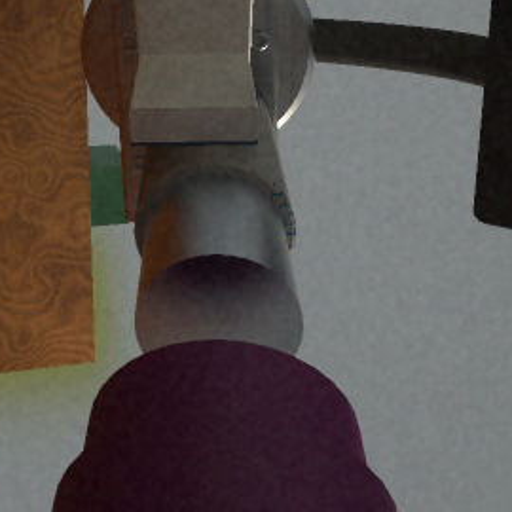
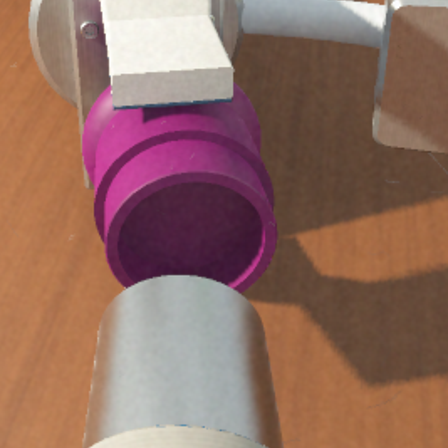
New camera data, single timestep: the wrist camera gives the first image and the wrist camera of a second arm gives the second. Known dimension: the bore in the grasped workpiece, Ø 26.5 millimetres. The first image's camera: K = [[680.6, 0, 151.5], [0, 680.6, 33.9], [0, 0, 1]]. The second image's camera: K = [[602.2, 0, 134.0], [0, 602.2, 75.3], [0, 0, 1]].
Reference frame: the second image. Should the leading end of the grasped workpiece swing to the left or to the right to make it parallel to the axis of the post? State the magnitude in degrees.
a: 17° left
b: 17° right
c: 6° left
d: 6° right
c

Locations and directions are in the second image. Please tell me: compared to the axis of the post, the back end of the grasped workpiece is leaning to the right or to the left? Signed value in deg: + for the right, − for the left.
-6

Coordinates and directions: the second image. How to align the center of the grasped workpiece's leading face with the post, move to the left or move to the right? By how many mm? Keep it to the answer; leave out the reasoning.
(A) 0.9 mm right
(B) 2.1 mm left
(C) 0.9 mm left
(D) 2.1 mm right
B

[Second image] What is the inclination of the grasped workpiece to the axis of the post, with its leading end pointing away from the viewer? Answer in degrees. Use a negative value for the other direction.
-1
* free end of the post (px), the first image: (218, 326)
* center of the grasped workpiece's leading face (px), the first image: (222, 436)
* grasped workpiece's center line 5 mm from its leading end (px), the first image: (222, 479)
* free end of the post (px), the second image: (181, 337)
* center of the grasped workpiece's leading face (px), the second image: (191, 244)
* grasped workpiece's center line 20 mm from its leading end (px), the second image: (178, 181)
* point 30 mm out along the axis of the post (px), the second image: (179, 210)
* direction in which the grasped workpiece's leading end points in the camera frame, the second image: [0.05, 0.40, -0.92]
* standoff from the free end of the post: 20.4 mm
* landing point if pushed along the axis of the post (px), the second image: (195, 338)
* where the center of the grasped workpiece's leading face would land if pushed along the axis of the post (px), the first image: (217, 314)
